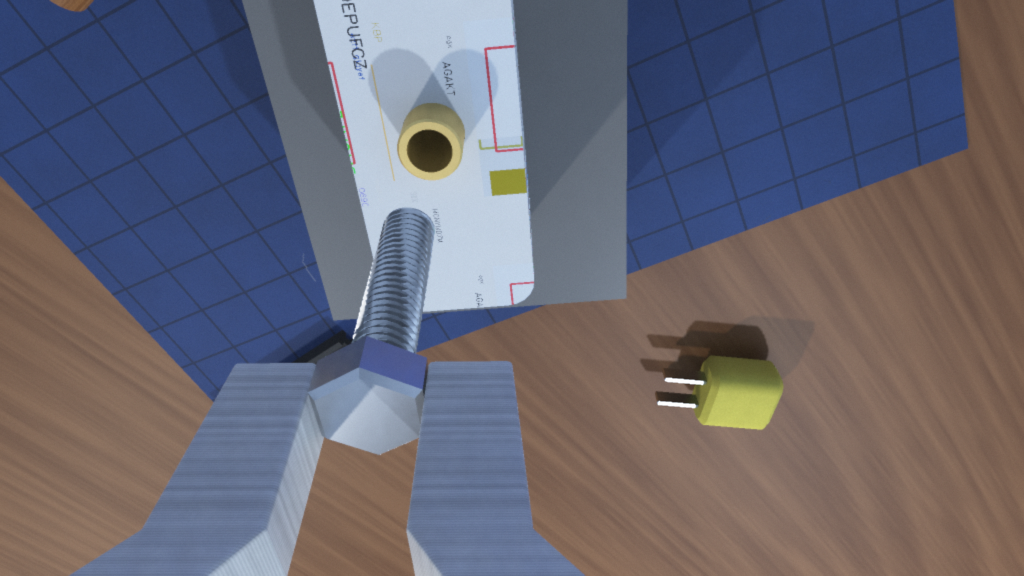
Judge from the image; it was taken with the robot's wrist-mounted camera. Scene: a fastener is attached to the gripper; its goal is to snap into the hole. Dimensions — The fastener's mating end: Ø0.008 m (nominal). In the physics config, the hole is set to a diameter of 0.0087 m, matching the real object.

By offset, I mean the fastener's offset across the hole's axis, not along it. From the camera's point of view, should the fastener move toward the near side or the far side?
Toward the far side.
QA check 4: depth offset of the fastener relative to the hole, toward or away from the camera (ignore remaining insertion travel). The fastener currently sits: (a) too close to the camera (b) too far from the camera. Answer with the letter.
a
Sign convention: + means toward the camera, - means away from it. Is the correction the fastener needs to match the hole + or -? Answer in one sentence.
The correction is -.
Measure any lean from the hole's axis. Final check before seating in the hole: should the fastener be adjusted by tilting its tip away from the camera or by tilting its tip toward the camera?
It should be adjusted by tilting its tip 5° away from the camera.
